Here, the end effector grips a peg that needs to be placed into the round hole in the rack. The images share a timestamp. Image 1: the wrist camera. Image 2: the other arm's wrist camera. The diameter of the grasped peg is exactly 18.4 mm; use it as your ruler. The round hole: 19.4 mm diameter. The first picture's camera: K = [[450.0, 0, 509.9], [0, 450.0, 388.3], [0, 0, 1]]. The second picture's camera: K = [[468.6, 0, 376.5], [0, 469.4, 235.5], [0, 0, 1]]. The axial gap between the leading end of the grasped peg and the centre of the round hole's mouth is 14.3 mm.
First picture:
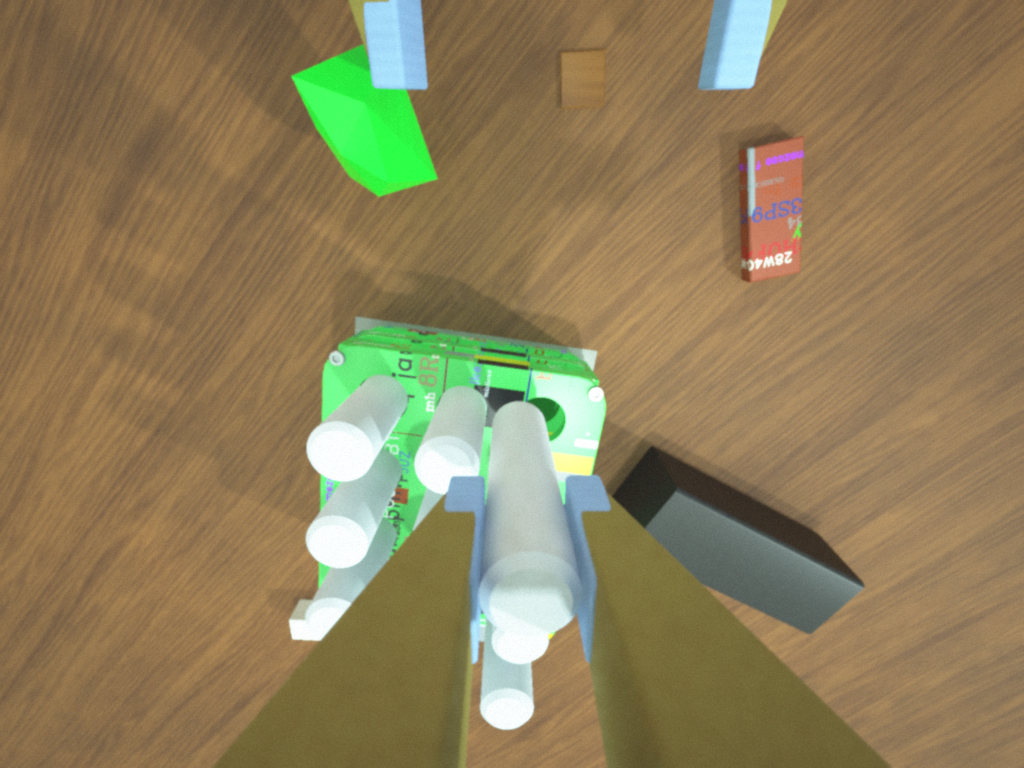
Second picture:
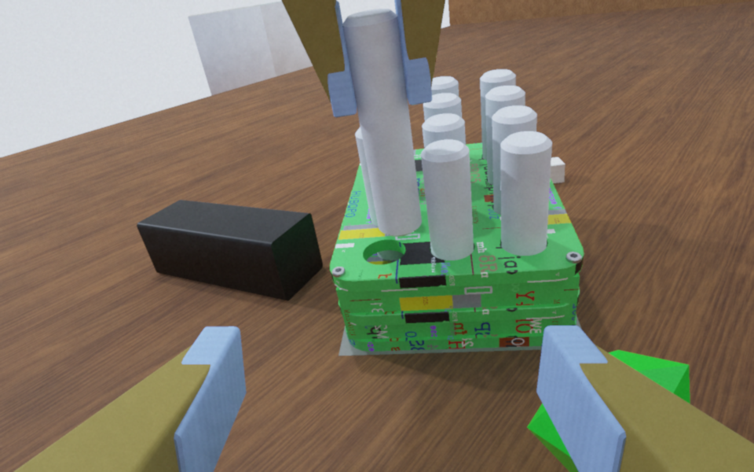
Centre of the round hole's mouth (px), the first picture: (540, 420)
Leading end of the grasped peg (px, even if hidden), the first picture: (518, 424)
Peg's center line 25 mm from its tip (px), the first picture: (520, 455)
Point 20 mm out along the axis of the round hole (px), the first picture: (544, 442)
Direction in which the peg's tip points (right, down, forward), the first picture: [-0.01, -0.30, 0.95]
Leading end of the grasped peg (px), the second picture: (400, 227)
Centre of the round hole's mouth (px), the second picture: (383, 251)
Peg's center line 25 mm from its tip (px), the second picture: (392, 174)
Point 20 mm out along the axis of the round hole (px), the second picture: (377, 213)
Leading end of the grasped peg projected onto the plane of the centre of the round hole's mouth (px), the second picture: (404, 254)
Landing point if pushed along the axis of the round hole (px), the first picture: (517, 410)

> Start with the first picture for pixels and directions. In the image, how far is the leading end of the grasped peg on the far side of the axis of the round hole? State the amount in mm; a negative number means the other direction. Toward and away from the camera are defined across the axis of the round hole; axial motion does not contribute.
-5.5

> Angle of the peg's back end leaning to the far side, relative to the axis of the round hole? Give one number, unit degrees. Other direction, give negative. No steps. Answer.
-1

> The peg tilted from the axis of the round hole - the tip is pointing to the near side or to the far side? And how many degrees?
Far side, 1°

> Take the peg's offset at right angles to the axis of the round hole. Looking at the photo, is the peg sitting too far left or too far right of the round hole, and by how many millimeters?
Too far left, 8.2 mm

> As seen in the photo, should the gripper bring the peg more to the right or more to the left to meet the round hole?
It should bring it more to the right.

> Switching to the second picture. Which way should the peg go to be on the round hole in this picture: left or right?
left

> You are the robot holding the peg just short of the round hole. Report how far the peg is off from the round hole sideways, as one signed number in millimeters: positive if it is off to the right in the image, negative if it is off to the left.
+8.8 mm
